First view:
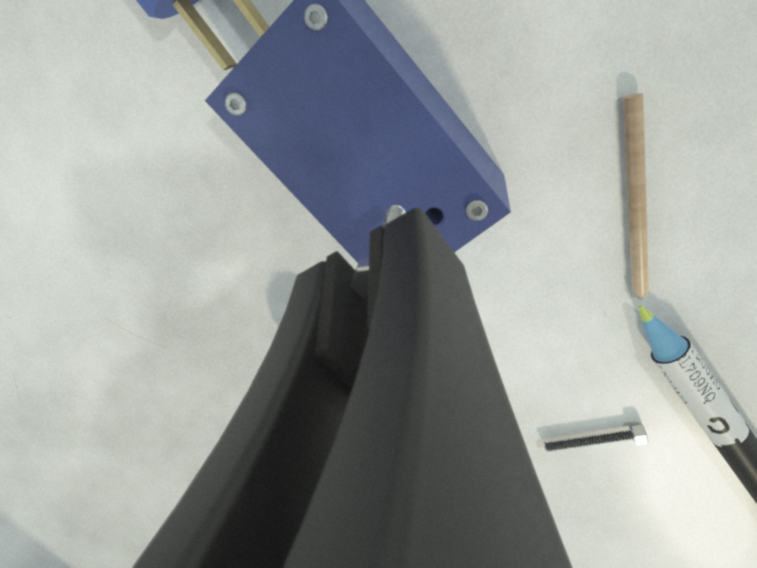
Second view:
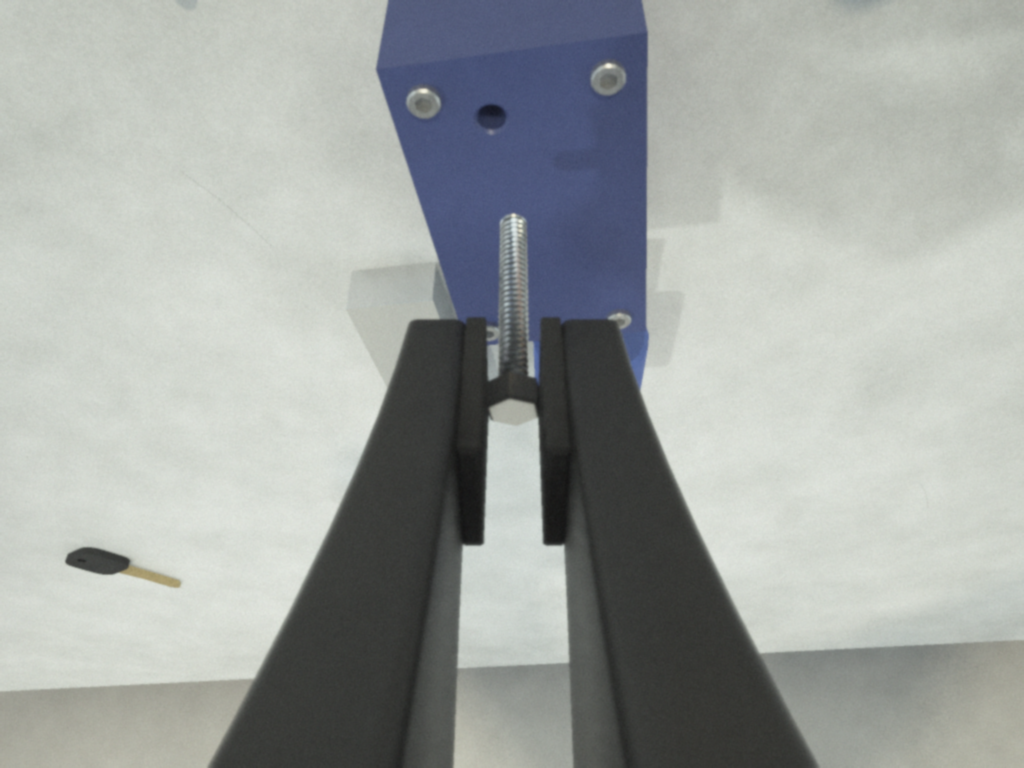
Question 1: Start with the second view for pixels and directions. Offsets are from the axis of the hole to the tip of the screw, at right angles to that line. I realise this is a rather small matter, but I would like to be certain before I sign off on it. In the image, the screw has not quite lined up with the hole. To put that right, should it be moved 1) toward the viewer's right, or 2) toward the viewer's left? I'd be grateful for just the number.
2

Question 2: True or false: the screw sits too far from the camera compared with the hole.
True
